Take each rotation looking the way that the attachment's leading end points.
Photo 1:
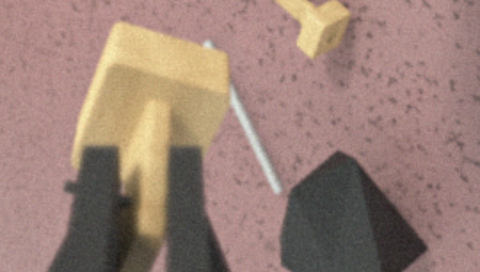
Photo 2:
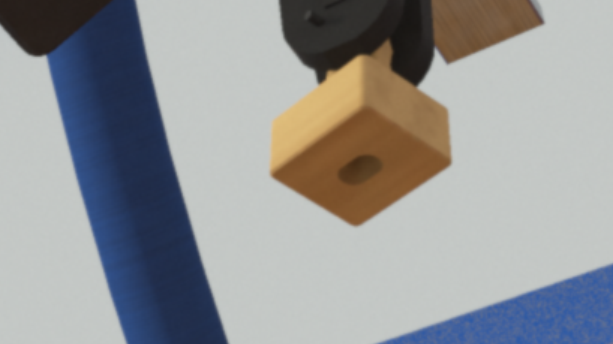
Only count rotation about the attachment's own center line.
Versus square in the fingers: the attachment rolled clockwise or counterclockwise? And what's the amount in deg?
19° clockwise
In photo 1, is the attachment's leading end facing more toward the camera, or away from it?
Away
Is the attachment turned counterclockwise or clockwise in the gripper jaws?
Clockwise
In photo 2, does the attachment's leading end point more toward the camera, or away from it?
Toward
